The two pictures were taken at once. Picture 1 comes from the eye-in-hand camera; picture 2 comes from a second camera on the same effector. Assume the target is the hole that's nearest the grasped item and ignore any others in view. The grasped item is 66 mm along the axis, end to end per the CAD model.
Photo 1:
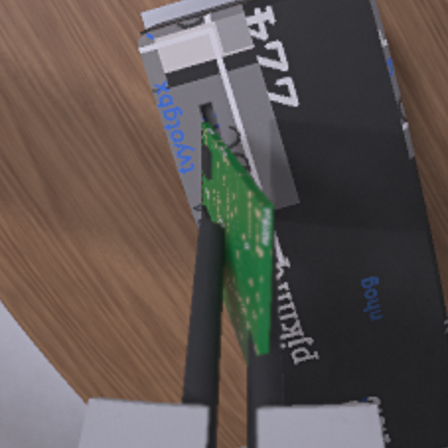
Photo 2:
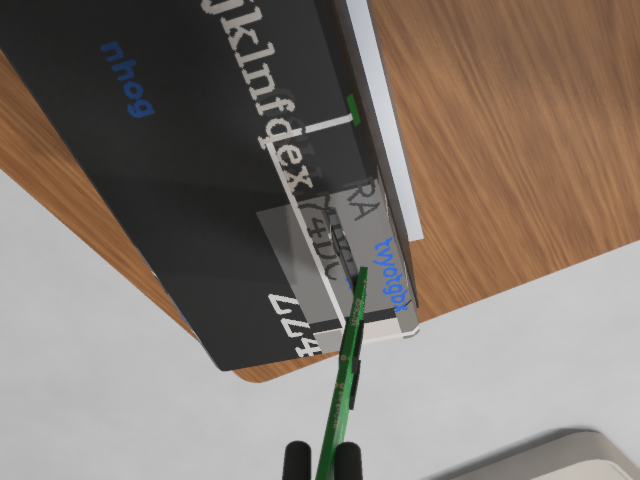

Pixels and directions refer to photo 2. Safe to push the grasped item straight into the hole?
No. Tilt the grasped item's back end 11 degrees right and 4 degrees closer to the camera, pivoting on its tip. Roll it 18 degrees counterclockwise, as seen from its back end. Shift the grasped item 3.5 mm left. Then slide it straight in.
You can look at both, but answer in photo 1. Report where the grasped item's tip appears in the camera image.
(204,179)
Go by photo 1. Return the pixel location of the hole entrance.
(221,156)
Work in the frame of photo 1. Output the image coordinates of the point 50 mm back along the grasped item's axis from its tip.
(242,260)
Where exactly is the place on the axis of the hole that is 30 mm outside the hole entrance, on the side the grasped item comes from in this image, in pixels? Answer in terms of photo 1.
(217,196)
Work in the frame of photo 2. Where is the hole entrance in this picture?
(344,256)
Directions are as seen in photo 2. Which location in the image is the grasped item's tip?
(360,309)
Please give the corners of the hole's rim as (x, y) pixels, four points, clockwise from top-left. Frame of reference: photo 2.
(321,211), (334,208), (365,295), (353,297)
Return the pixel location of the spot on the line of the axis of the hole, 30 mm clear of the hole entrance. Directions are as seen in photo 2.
(346,349)
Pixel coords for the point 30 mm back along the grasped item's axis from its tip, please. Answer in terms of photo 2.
(336,431)
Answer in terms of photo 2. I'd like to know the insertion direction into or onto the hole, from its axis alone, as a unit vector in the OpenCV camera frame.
[0.02, -0.64, 0.77]
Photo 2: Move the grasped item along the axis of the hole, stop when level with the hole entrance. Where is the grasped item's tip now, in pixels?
(358,255)
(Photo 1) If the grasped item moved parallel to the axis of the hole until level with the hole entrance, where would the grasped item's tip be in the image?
(208,157)
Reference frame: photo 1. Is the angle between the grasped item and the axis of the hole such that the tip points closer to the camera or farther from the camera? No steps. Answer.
Farther
